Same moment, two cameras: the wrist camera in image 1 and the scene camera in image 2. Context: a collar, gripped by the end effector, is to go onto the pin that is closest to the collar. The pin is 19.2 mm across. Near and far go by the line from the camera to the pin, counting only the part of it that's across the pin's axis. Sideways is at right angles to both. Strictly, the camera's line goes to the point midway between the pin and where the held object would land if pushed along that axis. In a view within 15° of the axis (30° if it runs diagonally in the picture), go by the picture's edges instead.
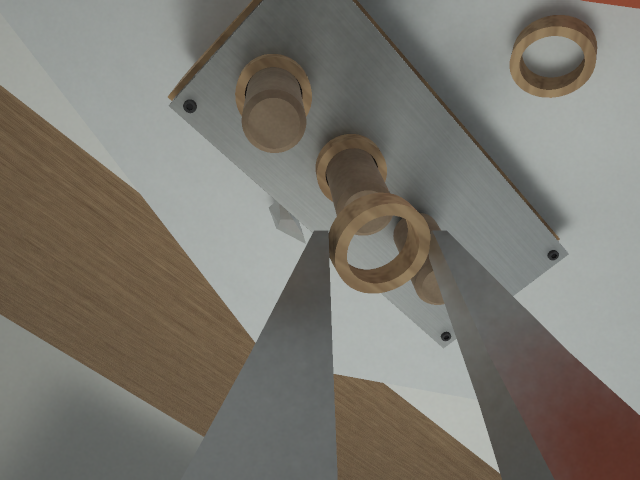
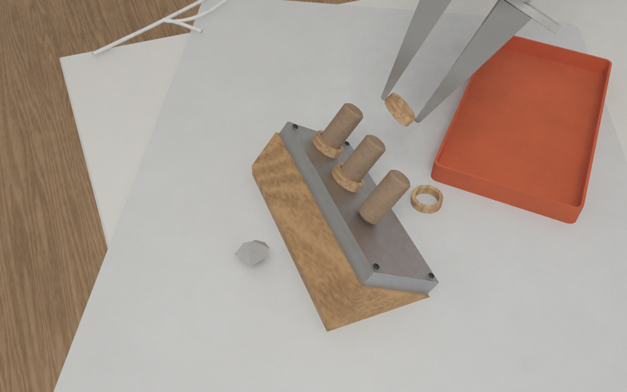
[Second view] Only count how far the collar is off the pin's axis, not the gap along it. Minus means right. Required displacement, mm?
-2.5 mm
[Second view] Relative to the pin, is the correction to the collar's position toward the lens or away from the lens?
Toward the lens
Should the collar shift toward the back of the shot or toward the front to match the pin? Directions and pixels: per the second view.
Toward the front
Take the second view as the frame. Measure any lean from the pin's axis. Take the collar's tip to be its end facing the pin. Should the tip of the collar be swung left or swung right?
It should be swung right.
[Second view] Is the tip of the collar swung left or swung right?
It's swung left.
